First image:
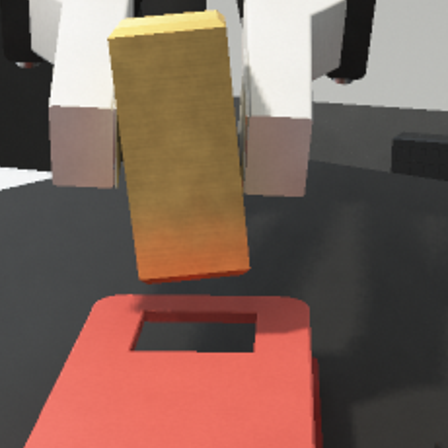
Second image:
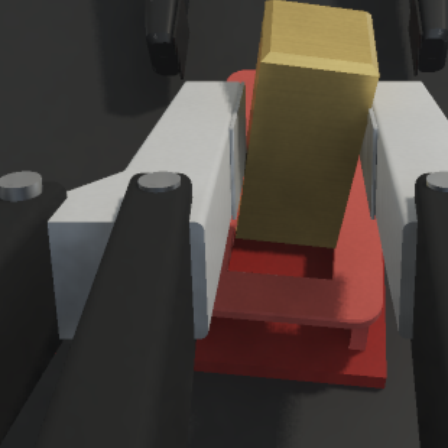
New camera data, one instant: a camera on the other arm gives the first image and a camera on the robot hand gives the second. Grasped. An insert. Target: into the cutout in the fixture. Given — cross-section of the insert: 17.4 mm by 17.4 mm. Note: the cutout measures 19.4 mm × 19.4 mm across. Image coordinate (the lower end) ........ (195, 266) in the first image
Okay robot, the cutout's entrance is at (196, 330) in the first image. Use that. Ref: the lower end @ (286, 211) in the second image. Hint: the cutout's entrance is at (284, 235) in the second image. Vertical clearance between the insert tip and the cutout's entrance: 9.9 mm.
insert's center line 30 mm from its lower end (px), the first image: (174, 80)
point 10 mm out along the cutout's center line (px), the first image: (195, 271)
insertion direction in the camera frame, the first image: [0.00, 0.94, 0.35]
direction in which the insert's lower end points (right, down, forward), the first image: [0.09, 0.93, 0.35]
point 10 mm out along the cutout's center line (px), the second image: (286, 197)
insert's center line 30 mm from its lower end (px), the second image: (311, 79)
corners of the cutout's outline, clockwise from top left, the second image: (241, 196), (336, 204), (332, 278), (227, 269)
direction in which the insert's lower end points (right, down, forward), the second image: [-0.15, 0.80, 0.58]
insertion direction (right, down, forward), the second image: [-0.05, 0.81, 0.58]
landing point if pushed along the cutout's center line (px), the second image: (283, 249)
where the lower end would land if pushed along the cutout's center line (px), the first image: (196, 323)

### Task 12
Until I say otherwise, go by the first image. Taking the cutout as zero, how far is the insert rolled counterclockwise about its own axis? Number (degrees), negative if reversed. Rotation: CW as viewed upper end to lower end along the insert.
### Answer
4

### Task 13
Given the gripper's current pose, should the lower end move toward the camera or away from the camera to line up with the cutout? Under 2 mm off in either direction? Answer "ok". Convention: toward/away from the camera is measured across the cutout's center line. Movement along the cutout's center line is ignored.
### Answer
toward

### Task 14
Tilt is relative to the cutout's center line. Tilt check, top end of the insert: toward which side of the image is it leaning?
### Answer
Left

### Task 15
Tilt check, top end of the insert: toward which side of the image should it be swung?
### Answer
Right

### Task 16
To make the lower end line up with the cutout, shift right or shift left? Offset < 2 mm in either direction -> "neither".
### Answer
neither

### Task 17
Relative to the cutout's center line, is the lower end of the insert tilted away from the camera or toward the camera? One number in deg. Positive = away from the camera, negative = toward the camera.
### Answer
0
